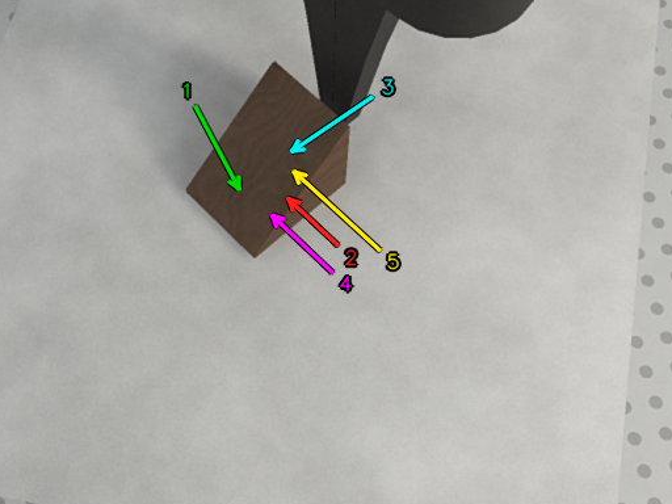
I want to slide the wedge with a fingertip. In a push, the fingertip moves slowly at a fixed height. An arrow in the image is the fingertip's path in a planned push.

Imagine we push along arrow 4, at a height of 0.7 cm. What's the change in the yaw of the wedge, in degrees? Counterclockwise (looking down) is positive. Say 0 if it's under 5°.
-17
